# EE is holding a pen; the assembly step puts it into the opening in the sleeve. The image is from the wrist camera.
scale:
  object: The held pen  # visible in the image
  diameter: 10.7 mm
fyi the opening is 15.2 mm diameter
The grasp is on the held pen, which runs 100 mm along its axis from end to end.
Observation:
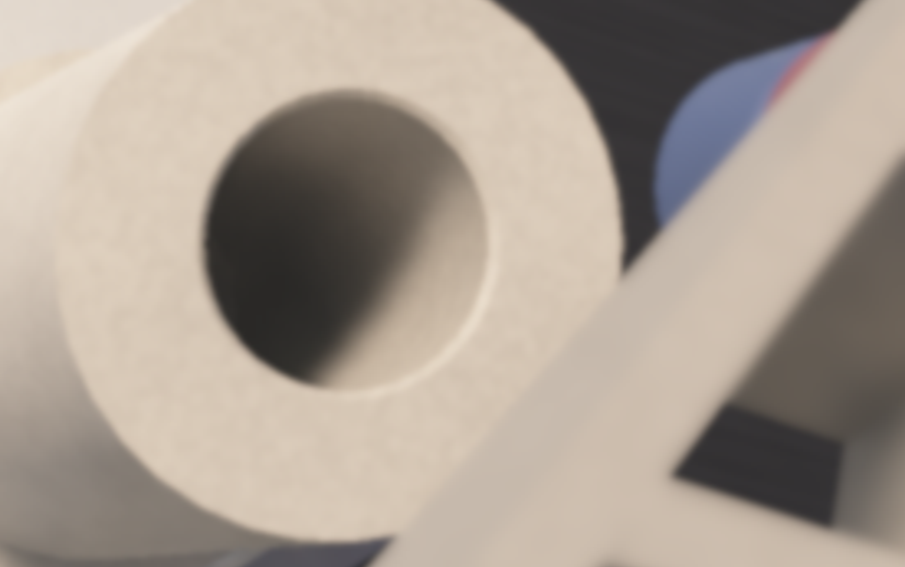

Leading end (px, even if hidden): (767, 193)
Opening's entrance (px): (353, 242)
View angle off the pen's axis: 27°
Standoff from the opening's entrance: 43 mm
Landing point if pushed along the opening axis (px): (386, 291)
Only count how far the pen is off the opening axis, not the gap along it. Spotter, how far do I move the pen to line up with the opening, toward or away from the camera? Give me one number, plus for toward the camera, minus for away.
+1 mm
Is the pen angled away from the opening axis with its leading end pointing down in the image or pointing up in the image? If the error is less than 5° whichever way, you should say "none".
none
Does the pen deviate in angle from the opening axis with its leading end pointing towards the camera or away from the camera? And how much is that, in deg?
Away, 1°
